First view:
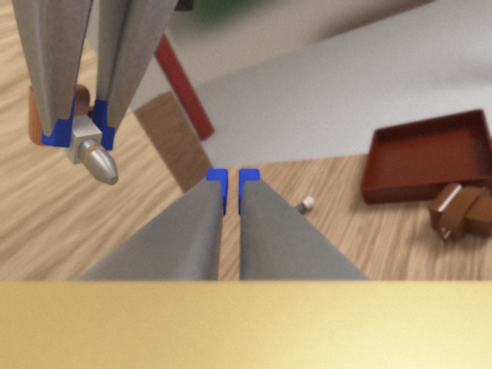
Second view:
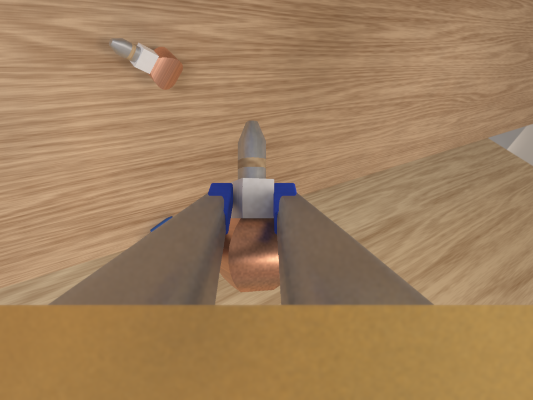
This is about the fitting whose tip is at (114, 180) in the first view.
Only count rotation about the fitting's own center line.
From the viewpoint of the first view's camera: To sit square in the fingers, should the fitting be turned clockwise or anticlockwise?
clockwise
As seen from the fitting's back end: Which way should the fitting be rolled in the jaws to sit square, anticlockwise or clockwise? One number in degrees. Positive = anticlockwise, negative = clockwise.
19
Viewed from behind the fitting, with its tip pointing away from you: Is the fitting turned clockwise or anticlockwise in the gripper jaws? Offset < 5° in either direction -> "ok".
clockwise
